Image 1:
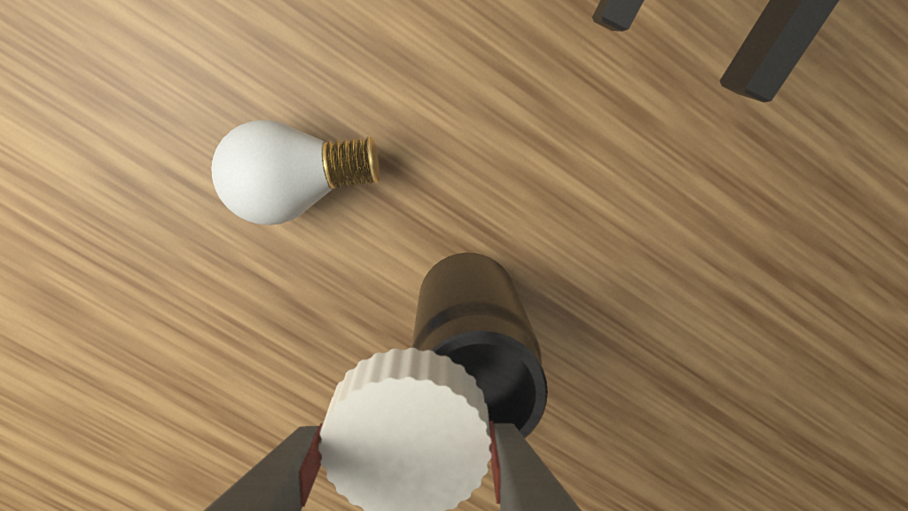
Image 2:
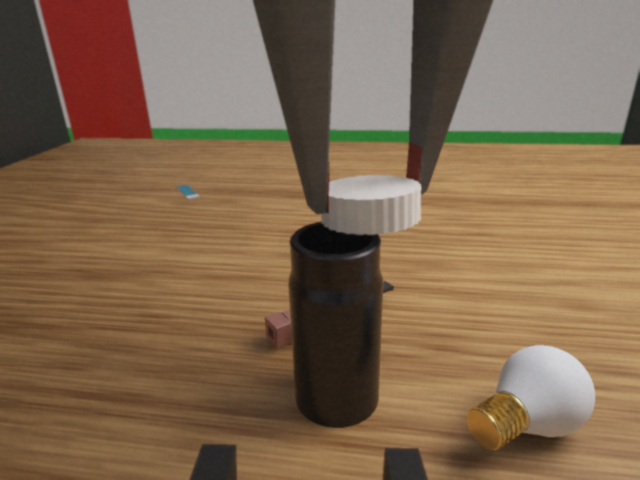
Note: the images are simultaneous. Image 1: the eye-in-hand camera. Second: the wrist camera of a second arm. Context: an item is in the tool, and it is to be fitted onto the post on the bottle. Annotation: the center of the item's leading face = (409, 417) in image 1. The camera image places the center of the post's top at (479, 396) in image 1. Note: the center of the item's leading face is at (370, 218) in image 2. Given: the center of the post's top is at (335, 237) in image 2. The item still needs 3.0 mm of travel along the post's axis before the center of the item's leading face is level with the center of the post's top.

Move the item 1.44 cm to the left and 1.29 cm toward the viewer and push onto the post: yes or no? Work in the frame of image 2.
No. Swing the item's rear end 2 degrees to the right and 5 degrees toward the viewer, pivoting on its leading end. Then make that move, and push it straight on.
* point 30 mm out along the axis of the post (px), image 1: (488, 462)
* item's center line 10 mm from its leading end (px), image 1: (406, 442)
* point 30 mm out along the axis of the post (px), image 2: (334, 164)
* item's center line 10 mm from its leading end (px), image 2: (369, 195)
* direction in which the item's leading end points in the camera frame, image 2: [0.06, 0.94, 0.34]
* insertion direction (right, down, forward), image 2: [0.02, 0.90, 0.43]
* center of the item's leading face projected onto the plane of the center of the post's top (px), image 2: (370, 224)
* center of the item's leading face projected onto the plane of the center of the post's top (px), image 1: (409, 411)
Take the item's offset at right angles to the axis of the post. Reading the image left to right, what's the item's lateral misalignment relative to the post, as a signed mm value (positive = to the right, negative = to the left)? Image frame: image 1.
-18.8 mm
